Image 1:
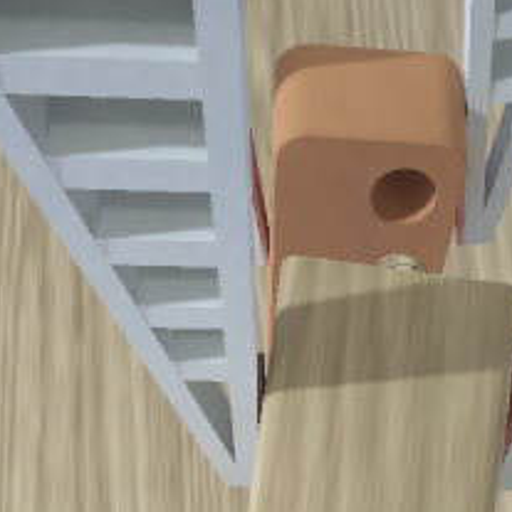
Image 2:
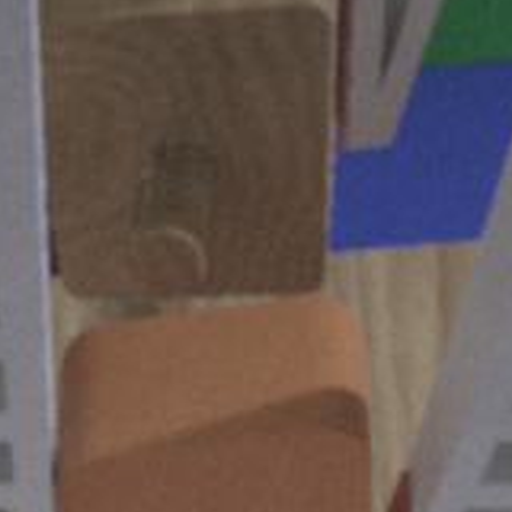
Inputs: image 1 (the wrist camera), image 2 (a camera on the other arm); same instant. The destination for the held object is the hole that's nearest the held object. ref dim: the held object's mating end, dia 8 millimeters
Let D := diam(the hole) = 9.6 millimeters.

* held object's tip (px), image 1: (400, 275)
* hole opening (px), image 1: (403, 197)
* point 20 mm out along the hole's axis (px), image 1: (407, 311)
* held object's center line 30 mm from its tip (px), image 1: (377, 459)
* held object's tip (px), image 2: (165, 267)
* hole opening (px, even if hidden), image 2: (157, 399)
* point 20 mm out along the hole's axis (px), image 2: (157, 251)
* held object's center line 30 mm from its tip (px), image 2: (201, 62)
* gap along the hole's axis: 15.5 mm
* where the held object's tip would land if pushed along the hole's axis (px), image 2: (165, 384)
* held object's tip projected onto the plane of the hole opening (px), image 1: (397, 187)
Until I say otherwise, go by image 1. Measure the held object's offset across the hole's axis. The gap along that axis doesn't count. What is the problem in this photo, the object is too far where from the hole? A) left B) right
A
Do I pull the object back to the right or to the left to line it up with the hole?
right
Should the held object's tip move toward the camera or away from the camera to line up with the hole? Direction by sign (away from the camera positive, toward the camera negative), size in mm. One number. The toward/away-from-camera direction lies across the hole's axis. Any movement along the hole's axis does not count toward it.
1.7
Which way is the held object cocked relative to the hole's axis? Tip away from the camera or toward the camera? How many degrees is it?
away, 2°
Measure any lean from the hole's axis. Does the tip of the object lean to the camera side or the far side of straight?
It leans to the far side, by 2°.
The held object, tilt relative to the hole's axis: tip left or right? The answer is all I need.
right
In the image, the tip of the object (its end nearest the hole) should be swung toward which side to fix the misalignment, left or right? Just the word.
left
